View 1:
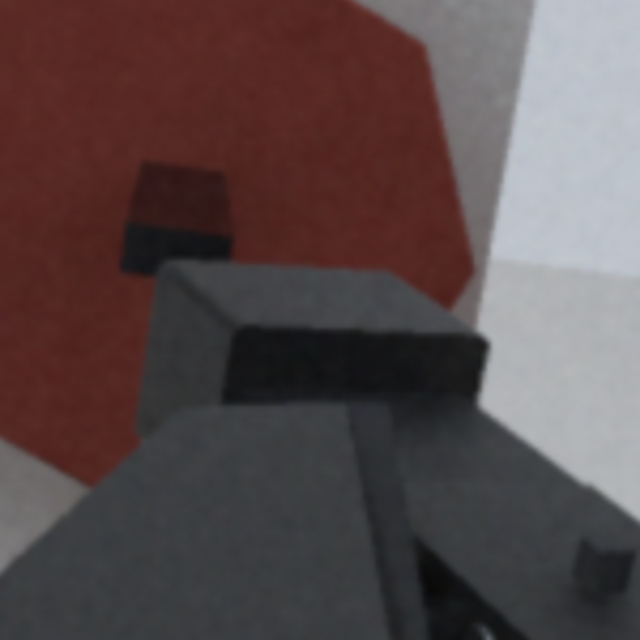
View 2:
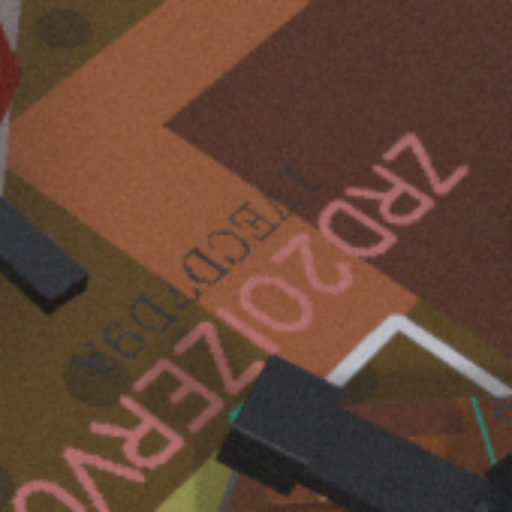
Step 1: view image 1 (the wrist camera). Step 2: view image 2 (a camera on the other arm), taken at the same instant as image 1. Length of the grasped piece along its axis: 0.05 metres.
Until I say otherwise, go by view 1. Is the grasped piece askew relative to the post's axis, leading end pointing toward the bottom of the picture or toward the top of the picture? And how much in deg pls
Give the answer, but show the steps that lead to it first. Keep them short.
Leading end at (265, 353)
30 mm back along its center line: (514, 571)
If it were straight, that would be at (290, 499)
The difference has a component of 87.6 px toward the bottom of the picture
At about 22.02 px/mm, that's 87.6 / 22.02 = 4.0 mm
Its tail end leans asin(4.0 / 30) = 8° that way, so its leading end points toward the top of the picture
Final answer: 8° up
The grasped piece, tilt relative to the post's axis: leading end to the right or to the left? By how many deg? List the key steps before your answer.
Leading end at (265, 353)
30 mm back along its center line: (514, 571)
If it were straight, that would be at (290, 499)
The difference has a component of 231.1 px to the right
At about 22.99 px/mm, that's 231.1 / 22.99 = 10.1 mm
Its tail end leans asin(10.1 / 30) = 20° that way, so its leading end points to the left
Final answer: 20° left
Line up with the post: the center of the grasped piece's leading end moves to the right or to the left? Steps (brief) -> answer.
Leading end at (265, 353), post at (176, 255)
Gap along the axis ≈ 31.5 mm
Pushed straight on, it lands at (250, 265)
Its miss has a component of 73.8 px to the right
Scale that way ≈ 13.48 px/mm
Offset = 73.8 / 13.48 = 5.5 mm
Final answer: left
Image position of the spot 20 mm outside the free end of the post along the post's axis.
(173, 304)
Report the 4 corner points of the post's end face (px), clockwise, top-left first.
(125, 221), (234, 237), (227, 288), (118, 273)
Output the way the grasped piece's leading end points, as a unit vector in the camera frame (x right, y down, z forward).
[-0.36, -0.36, 0.86]
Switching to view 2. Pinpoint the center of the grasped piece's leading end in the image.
(242, 406)
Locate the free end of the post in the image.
(68, 294)
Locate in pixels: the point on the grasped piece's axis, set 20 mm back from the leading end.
(367, 469)
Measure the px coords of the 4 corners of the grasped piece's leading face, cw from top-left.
(272, 350), (253, 388), (213, 462), (231, 426)
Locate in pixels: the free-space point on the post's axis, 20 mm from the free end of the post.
(160, 377)
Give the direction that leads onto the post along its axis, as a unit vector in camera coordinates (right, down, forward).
[-0.65, -0.65, 0.40]
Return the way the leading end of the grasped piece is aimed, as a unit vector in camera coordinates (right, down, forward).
[-0.87, -0.46, 0.17]
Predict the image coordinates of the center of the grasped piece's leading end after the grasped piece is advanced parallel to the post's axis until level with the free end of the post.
(94, 276)
